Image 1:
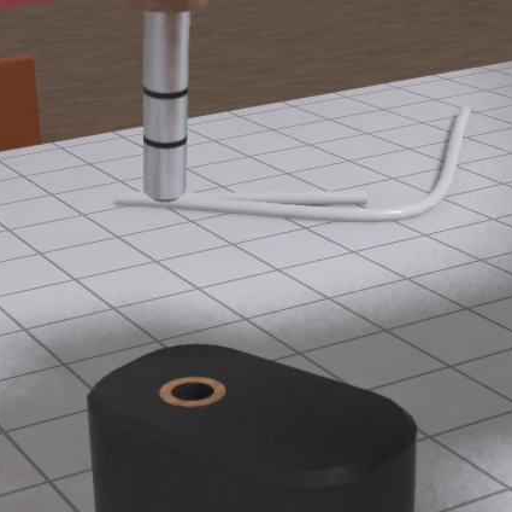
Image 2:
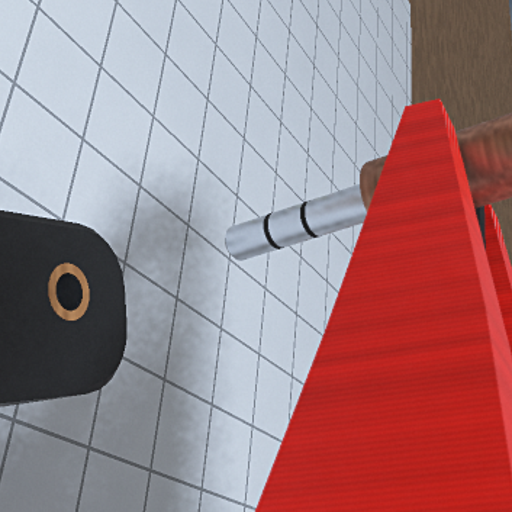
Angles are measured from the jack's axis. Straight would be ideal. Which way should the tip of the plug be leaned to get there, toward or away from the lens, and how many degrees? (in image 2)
Toward the lens, 7°
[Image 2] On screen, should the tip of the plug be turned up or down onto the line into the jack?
up
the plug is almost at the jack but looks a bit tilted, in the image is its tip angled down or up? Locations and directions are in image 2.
its tip is angled down.
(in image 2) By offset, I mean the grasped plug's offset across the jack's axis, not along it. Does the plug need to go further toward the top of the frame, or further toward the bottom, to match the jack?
Further toward the bottom
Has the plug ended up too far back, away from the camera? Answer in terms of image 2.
Yes
